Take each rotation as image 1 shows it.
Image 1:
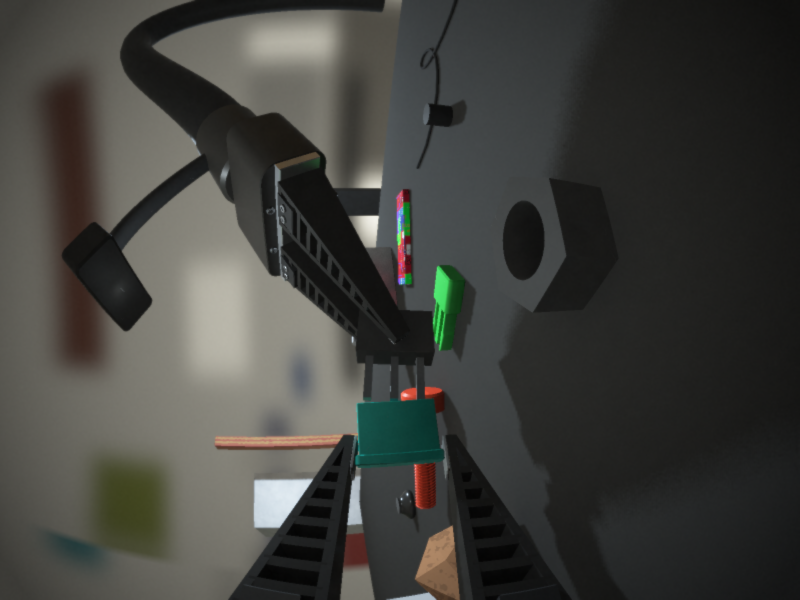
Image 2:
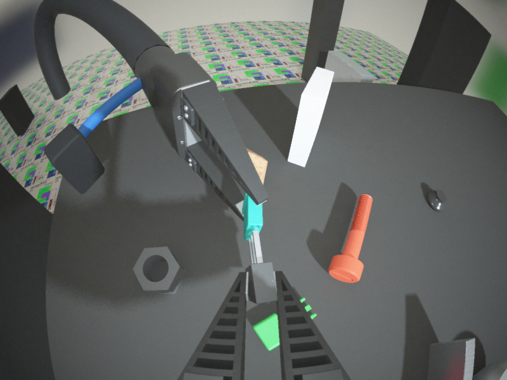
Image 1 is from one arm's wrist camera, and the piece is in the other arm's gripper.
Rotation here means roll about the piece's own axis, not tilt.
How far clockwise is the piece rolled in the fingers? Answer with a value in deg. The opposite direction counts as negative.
-10.0
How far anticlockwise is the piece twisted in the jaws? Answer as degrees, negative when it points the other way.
+10.0
